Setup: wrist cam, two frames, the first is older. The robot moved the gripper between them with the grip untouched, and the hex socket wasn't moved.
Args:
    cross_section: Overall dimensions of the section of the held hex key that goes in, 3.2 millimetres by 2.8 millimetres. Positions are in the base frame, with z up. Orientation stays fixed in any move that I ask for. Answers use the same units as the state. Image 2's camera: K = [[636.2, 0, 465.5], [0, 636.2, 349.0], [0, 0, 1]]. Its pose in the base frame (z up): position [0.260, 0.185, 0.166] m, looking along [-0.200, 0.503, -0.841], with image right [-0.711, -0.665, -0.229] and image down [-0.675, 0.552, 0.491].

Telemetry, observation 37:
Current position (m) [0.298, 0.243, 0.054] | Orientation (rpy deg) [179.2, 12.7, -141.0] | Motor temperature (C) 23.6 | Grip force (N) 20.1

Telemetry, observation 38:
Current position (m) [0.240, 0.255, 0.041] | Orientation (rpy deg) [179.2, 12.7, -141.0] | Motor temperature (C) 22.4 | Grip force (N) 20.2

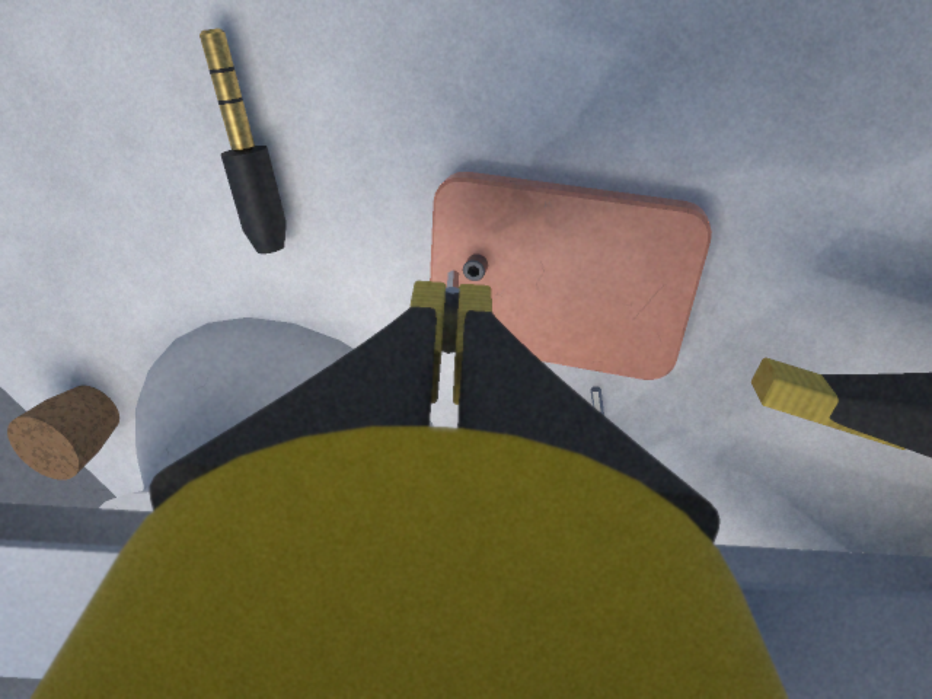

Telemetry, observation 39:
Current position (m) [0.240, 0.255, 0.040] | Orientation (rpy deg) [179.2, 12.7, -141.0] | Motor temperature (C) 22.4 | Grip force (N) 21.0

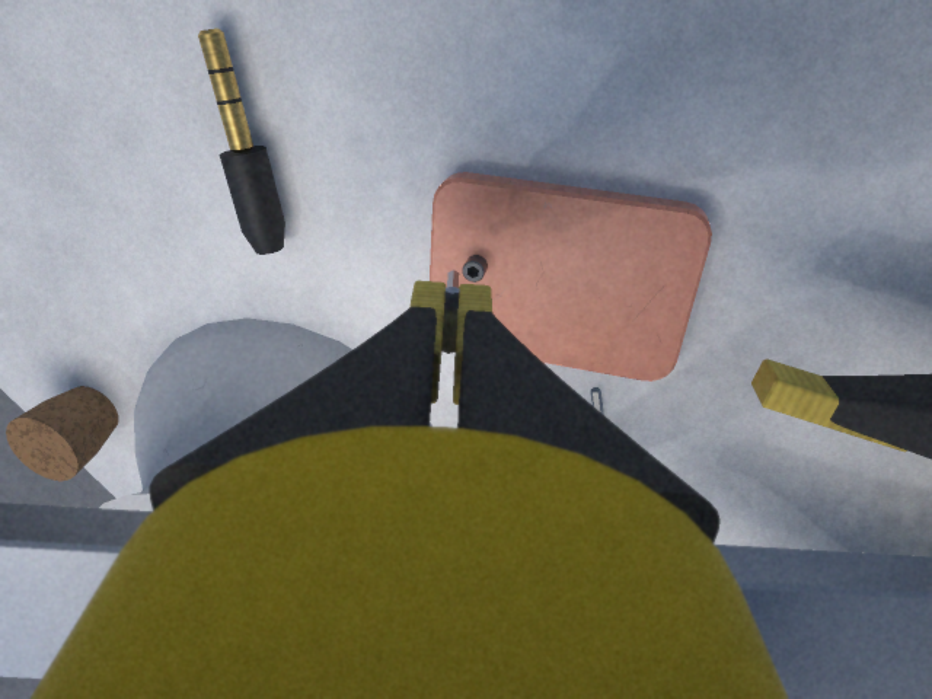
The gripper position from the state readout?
[0.240, 0.255, 0.040]
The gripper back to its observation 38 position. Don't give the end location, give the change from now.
[0.000, 0.000, 0.001]
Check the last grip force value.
21.0 N
